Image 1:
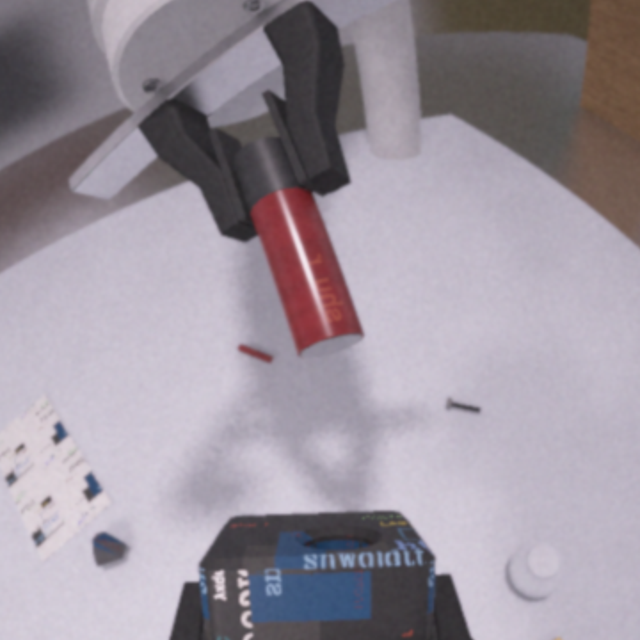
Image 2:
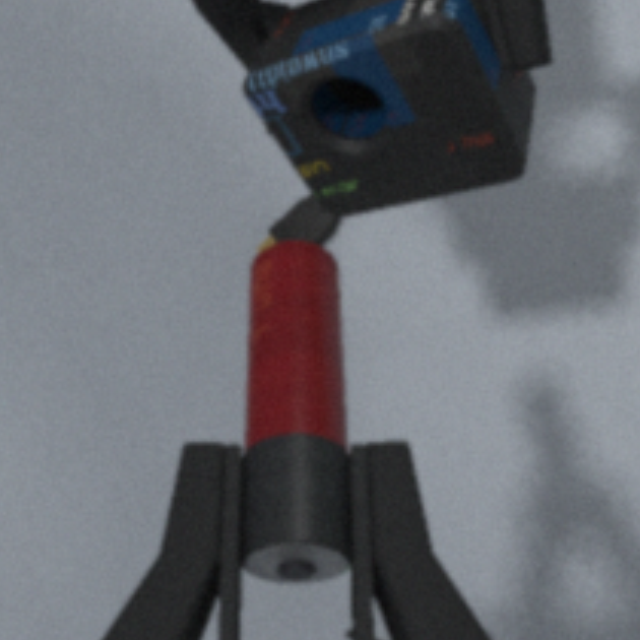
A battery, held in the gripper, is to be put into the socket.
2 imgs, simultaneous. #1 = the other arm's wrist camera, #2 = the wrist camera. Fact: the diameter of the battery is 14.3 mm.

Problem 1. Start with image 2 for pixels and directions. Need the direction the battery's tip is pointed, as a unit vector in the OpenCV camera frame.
[0.04, -0.80, 0.60]
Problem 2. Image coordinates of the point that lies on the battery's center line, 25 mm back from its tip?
(295, 401)
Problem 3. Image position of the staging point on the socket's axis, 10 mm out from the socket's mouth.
(333, 147)
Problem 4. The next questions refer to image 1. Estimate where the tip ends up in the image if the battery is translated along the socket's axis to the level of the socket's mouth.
(337, 534)
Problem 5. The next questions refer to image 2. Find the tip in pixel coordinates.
(294, 270)
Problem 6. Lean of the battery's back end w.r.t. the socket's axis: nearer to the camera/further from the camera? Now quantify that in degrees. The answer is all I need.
5° nearer
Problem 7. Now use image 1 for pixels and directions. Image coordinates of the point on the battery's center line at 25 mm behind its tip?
(295, 241)
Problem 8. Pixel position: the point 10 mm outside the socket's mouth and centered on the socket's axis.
(337, 489)
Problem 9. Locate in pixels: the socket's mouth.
(338, 537)
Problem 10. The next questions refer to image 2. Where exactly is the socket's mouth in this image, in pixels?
(346, 115)
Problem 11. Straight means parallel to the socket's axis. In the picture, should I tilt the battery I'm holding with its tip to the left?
No
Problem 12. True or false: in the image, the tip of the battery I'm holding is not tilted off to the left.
False
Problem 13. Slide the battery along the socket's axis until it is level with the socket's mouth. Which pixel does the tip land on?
(352, 123)
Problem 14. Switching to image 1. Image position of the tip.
(331, 346)
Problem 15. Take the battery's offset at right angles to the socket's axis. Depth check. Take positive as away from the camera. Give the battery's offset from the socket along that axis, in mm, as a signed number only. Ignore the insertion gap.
+2.1
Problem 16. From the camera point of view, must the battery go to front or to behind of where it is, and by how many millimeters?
To front, 2.1 mm
